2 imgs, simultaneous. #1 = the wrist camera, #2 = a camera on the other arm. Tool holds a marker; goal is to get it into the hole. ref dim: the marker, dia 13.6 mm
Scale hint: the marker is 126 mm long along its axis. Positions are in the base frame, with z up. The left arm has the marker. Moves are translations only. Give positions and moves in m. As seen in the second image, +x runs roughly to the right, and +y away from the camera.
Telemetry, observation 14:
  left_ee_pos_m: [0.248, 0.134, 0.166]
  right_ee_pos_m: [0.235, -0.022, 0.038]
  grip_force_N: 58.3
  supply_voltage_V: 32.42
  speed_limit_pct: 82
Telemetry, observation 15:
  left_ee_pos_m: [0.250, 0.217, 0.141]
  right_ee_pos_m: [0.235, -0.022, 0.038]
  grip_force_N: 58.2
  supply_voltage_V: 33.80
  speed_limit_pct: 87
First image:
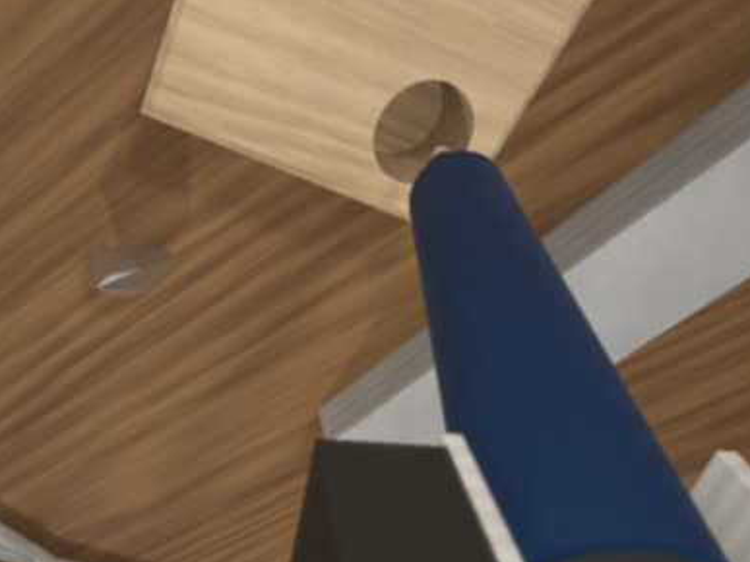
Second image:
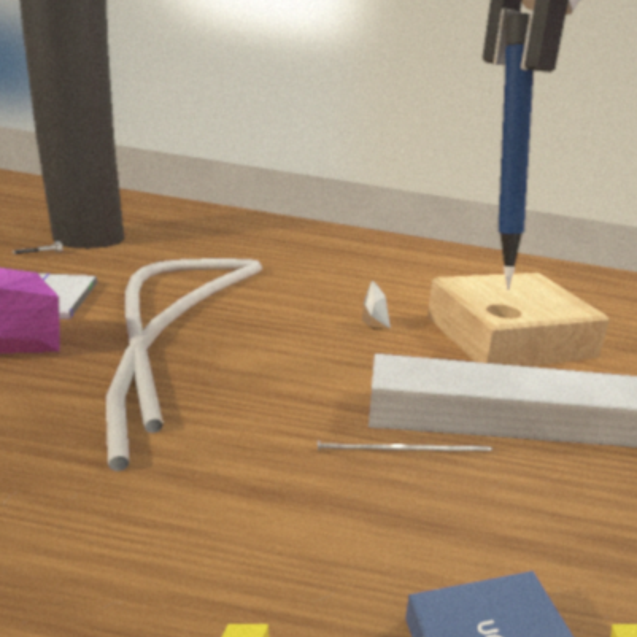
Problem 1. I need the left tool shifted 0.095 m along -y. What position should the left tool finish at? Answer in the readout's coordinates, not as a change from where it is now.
[0.250, 0.122, 0.141]
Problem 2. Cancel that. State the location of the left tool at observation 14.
[0.248, 0.134, 0.166]
